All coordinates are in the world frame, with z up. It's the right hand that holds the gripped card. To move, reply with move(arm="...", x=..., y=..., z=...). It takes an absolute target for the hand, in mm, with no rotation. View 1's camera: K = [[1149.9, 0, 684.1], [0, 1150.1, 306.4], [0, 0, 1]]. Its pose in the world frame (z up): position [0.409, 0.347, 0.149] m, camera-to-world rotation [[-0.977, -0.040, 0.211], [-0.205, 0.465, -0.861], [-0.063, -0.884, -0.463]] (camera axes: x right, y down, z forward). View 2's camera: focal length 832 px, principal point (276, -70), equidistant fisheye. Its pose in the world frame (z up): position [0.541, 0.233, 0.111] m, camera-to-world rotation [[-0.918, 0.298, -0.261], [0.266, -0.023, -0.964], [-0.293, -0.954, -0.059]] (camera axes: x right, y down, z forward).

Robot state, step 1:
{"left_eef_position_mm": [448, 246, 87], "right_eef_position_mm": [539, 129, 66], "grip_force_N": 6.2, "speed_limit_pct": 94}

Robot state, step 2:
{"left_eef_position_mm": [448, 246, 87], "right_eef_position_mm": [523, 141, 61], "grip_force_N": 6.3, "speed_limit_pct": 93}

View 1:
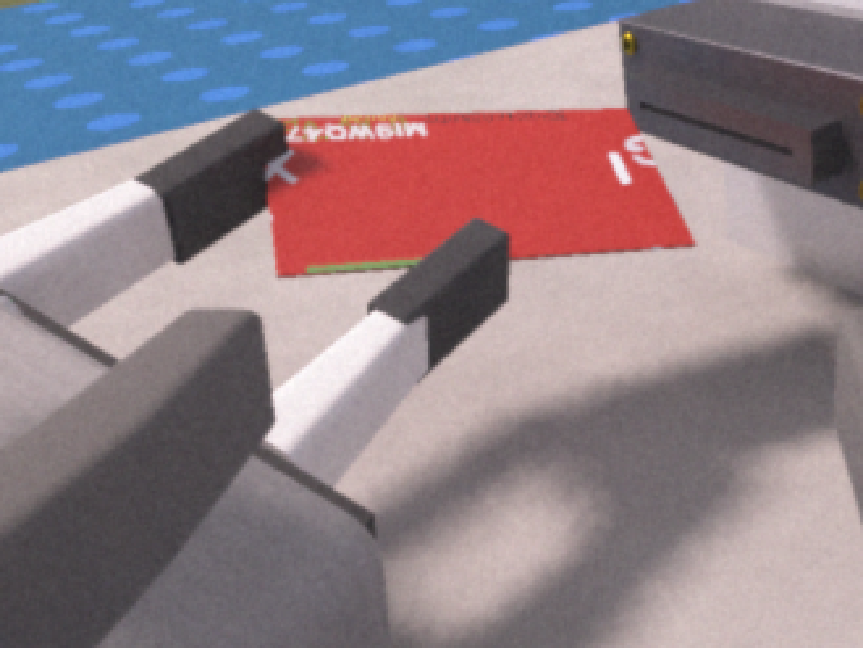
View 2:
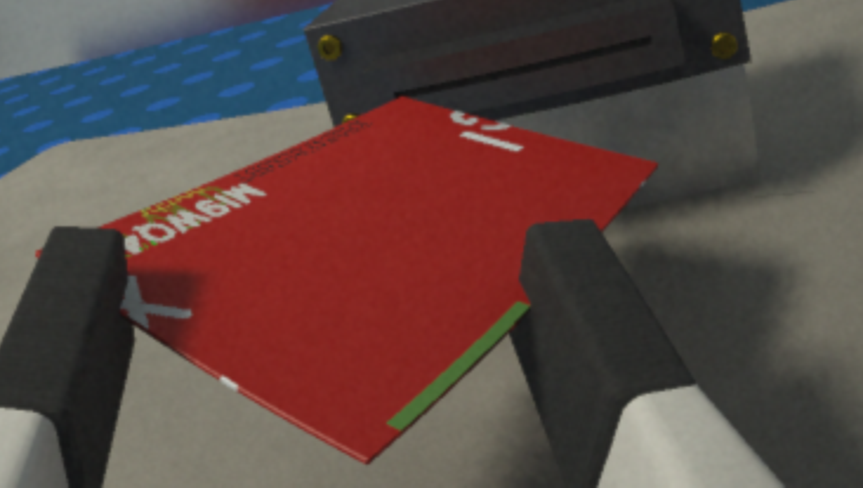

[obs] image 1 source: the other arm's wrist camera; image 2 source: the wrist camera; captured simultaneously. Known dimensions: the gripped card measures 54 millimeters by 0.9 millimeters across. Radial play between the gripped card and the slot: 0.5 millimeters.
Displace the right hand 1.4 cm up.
move(arm="right", x=523, y=141, z=75)
